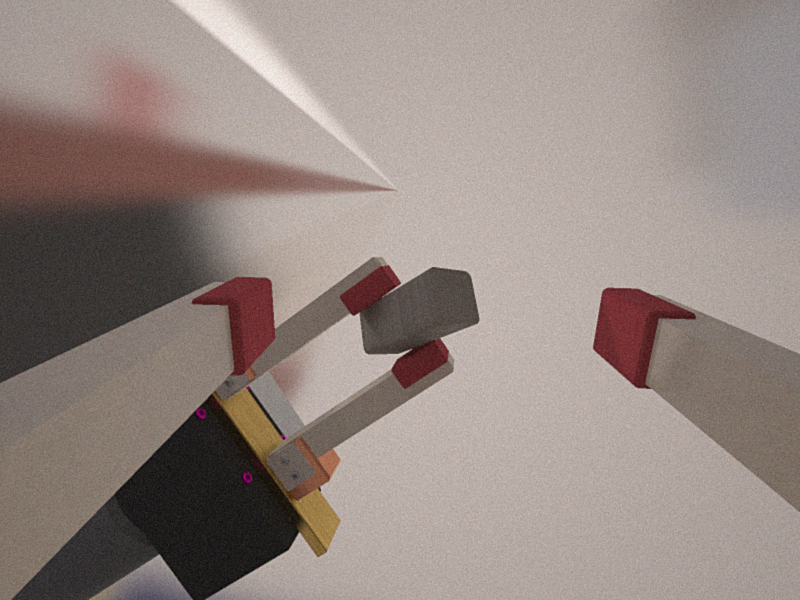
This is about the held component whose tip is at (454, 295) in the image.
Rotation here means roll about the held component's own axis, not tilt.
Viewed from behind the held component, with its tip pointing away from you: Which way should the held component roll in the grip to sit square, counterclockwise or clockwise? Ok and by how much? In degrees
clockwise, 31.3 degrees

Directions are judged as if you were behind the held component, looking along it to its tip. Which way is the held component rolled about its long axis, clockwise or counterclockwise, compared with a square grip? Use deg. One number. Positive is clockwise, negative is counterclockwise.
-31.3
